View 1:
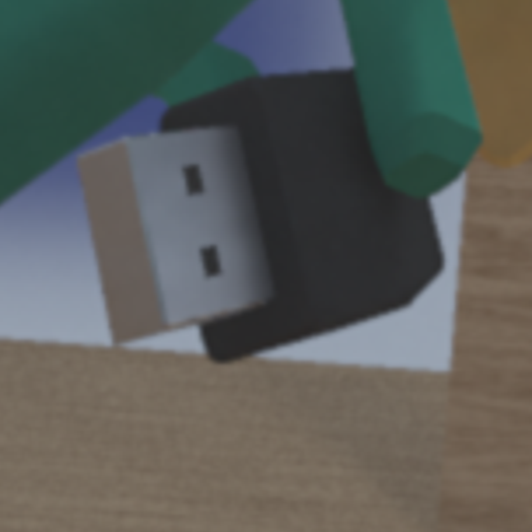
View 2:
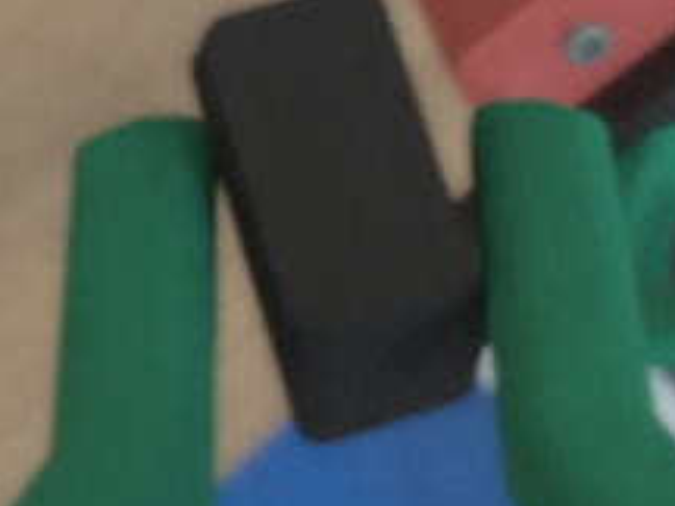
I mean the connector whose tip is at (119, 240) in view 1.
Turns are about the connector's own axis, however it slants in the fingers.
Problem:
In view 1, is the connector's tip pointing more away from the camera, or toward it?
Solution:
Toward
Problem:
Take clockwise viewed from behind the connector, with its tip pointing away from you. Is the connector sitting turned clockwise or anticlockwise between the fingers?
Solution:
Anticlockwise
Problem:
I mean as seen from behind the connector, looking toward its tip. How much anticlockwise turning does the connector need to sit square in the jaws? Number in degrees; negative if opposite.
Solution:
-14
